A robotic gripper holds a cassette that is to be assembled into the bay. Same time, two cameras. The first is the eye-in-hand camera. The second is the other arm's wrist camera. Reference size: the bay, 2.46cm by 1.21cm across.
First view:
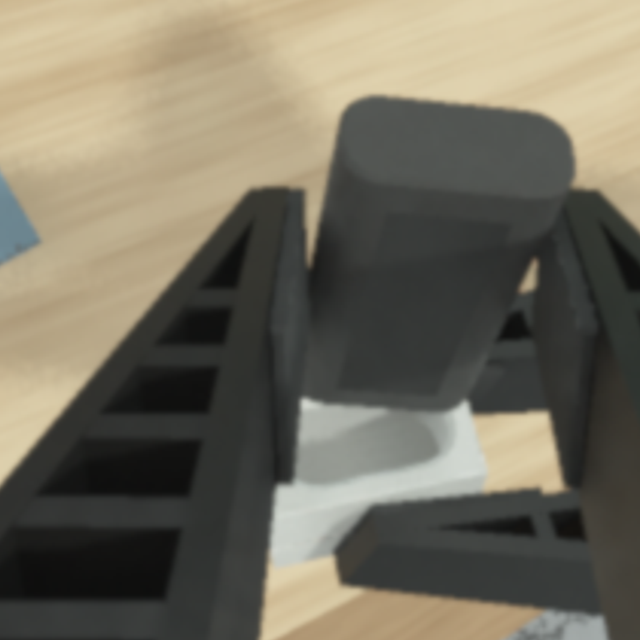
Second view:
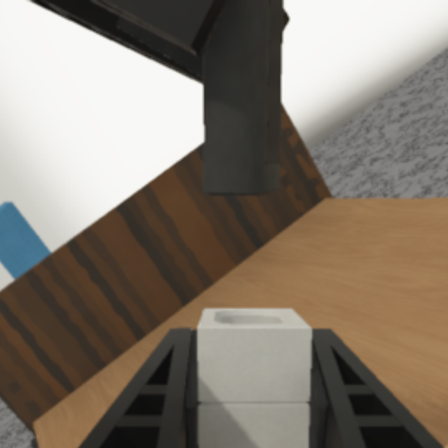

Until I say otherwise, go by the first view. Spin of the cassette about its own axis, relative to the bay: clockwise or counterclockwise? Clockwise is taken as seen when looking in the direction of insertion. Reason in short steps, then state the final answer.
Across its leading end, its midline runs from (293, 366) to (464, 379)
Matched to the bay, that would run from (295, 385) to (461, 360)
So it's rolled about 14° clockwise
Final answer: Clockwise

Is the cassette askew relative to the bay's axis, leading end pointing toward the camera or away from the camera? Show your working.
Leading end at (379, 372)
30 mm back along its center line: (423, 245)
If it were straight, that would be at (391, 250)
The difference has a component of 9.1 px away from the camera
At about 7.86 px/mm, that's 9.1 / 7.86 = 1.2 mm
Its rear end leans asin(1.2 / 30) = 2° that way, so its leading end points toward the camera
Final answer: Toward

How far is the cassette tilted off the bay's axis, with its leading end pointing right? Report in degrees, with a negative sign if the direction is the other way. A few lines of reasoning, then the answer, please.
Leading end at (379, 372)
30 mm back along its center line: (423, 245)
If it were straight, that would be at (391, 250)
The difference has a component of 31.5 px right
At about 9.25 px/mm, that's 31.5 / 9.25 = 3.4 mm
Its rear end leans asin(3.4 / 30) = 7° that way, so its leading end points left
Final answer: -7

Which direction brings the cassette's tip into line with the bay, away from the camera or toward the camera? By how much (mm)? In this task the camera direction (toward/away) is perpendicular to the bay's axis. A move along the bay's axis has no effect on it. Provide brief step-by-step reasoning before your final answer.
The first view: leading end at (379, 372), bay at (364, 432)
The second view: leading end at (243, 192), bay at (251, 316)
Let g be the gap along the axis, d the offset away from the first view's camera, and s the offset to the right in the first view
s ≈ 1.4 mm
In the first view it looks 7.8 mm out along the axis: 0.39 g + 0.92 d - 0.01 s = 7.8
In the second view it looks 22.7 mm out along the axis: 0.99 g - 0.03 d - 0.1 s = 22.7
Solving: g = 23.0 mm, d = -1.3 mm
Final answer: Away, 1.3 mm

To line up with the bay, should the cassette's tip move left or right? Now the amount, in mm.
Left, 1.4 mm

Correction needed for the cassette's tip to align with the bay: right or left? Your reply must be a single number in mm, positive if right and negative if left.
-1.4
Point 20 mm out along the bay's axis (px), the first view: (369, 372)
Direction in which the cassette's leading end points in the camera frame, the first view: [-0.15, 0.53, 0.84]
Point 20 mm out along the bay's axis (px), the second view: (252, 209)
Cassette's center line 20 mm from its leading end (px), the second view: (244, 73)
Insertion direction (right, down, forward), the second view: [0.00, 0.97, 0.23]
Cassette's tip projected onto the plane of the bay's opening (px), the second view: (242, 316)
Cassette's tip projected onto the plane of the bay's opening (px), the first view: (373, 441)
